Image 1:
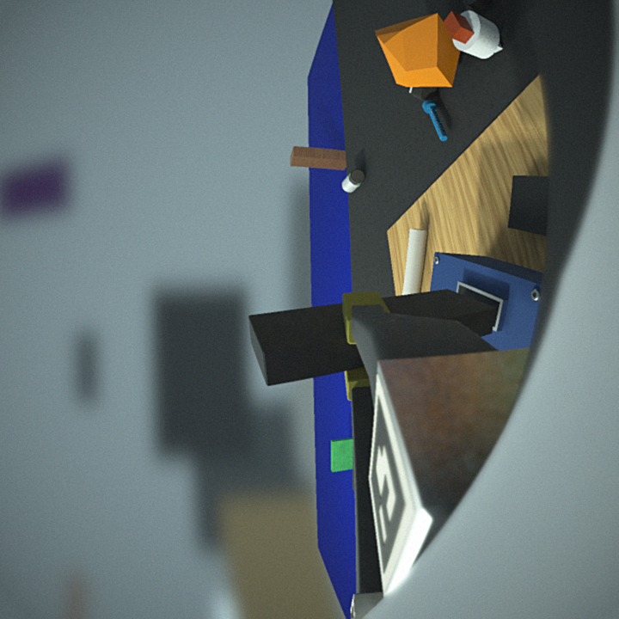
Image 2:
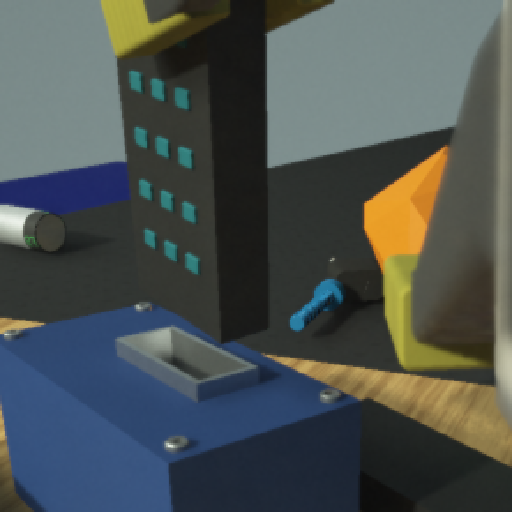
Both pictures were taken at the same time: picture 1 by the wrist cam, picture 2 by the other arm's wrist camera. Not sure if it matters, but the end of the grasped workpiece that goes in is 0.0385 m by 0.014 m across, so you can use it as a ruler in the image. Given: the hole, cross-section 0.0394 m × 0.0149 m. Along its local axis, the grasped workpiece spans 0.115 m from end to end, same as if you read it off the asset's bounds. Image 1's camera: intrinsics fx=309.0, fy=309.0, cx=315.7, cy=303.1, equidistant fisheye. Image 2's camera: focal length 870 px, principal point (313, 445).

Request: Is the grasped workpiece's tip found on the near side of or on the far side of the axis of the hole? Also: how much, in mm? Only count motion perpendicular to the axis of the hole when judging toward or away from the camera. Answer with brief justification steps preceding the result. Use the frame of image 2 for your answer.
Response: Image 2: tip at (202, 309), hole at (183, 352)
Image 1: tip at (469, 309), hole at (476, 304)
Let g be the gap along the axis, d the offset away from image 2's camera, and s the offset to the right in image 2
s ≈ 5.5 mm
In image 2 it looks 10.4 mm out along the axis: 0.94 g + 0.34 d = 10.4
In image 1 it looks 2.7 mm across the axis (down is positive): -0.75 d - 0.67 s = 2.7
Solving: g = 14.1 mm, d = -8.5 mm
Answer: 8.5 mm to the near side

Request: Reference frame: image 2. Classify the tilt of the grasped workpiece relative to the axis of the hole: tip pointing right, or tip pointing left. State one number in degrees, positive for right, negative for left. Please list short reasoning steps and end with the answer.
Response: Tip at (202, 309)
50 mm back along its center line: (189, 100)
If it were straight, that would be at (189, 95)
The difference has a component of 0.1 px left
At about 4.53 px/mm, that's 0.1 / 4.53 = 0.0 mm
Its rear end leans asin(0.0 / 50) = 0° that way
Answer: 0

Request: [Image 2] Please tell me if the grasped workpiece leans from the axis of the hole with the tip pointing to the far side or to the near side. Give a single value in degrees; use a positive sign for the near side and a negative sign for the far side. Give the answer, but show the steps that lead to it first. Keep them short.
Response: If it were straight, the grasped workpiece would be seen about 73° from end-on
It's seen about 65° from end-on
Its rear end leans 73 - 65 = 8° to the near side, so its tip points to the far side
Answer: -8

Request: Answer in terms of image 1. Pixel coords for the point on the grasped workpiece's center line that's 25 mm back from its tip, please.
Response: (436, 316)

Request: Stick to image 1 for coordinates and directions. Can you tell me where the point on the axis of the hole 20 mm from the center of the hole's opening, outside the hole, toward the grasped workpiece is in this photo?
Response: (450, 305)

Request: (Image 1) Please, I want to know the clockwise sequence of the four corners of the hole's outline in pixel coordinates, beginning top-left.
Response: (459, 284), (500, 302), (494, 327), (455, 306)

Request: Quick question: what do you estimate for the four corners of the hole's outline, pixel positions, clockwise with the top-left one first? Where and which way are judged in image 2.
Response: (123, 339), (170, 328), (248, 366), (198, 380)

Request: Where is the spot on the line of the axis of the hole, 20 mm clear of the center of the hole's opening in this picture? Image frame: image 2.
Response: (178, 278)

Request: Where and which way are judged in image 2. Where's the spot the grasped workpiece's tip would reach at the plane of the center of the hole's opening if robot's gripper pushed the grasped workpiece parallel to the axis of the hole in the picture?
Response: (205, 362)

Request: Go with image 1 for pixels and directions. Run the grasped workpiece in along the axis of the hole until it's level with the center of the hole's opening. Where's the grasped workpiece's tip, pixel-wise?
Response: (487, 308)

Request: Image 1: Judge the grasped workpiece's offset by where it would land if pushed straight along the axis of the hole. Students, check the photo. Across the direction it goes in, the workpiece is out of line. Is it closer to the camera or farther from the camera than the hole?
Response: Closer
